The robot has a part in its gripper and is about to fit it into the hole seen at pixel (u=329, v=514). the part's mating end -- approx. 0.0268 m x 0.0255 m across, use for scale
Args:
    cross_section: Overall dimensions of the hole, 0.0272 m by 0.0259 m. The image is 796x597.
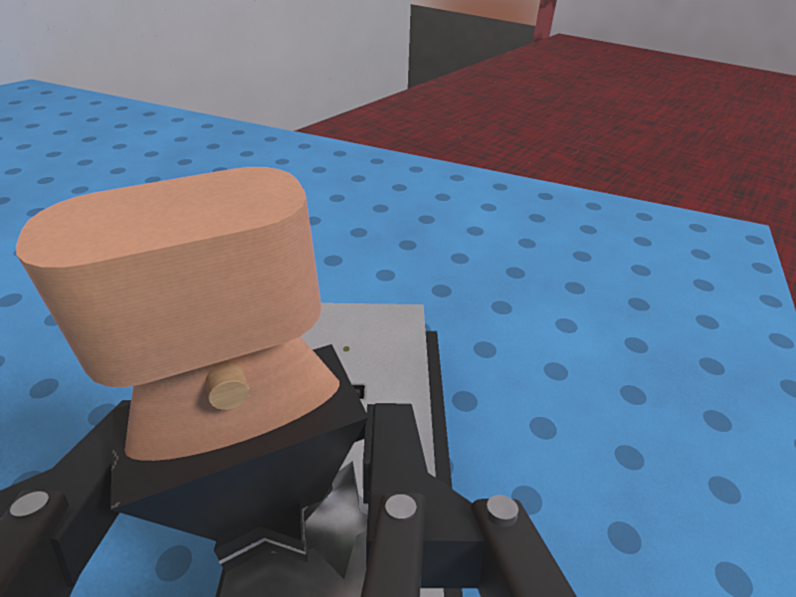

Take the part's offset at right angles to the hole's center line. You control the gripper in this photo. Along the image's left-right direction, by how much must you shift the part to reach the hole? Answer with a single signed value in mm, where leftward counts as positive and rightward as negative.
-12.0 mm
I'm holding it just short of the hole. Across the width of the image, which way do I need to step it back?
To the right.
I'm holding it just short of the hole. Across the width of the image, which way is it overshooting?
To the left.
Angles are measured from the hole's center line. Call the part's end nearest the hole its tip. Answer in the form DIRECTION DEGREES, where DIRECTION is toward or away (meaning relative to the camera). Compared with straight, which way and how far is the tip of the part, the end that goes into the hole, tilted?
toward 3
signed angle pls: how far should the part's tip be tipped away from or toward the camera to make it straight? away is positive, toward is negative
+3°
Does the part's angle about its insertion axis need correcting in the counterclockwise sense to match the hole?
No.
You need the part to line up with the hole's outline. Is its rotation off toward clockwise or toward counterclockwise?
It's off toward counterclockwise.
